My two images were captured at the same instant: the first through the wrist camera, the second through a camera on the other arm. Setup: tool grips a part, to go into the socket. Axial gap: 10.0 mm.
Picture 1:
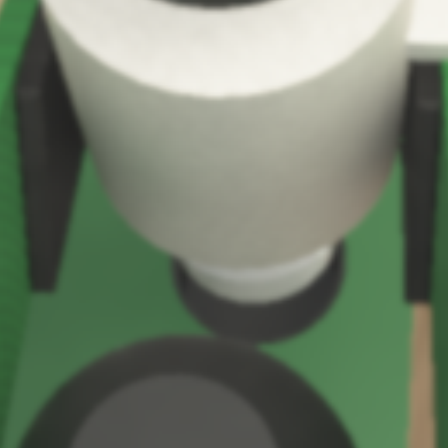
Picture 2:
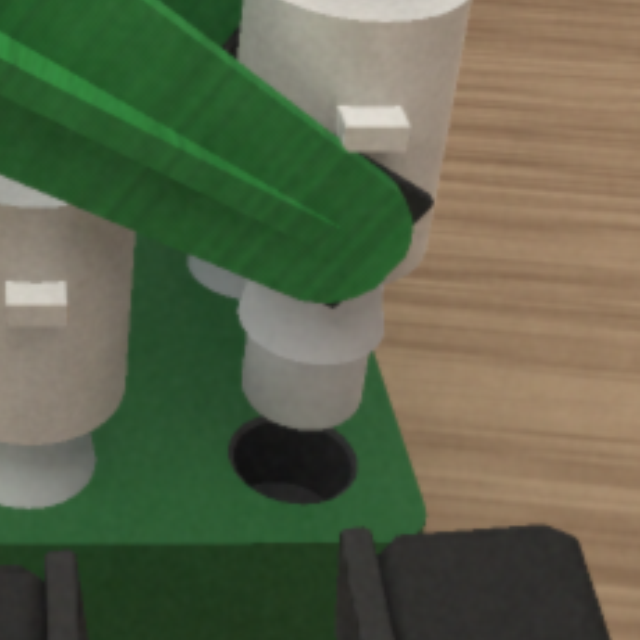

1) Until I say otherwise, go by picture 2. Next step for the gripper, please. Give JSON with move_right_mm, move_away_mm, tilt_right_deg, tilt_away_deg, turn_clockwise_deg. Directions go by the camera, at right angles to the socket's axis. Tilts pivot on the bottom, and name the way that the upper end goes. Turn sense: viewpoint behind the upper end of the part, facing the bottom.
{"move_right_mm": 0.1, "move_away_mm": 0.0, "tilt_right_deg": 0, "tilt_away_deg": 0, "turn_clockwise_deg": 0}
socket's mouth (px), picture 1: (258, 258)
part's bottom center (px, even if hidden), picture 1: (254, 222)
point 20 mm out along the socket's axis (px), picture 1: (250, 179)
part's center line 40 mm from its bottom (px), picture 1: (234, 12)
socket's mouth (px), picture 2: (292, 457)
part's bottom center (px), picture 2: (300, 391)
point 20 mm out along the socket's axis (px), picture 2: (311, 321)
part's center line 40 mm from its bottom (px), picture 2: (343, 86)
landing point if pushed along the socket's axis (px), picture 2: (291, 457)
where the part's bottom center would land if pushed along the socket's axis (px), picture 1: (258, 259)
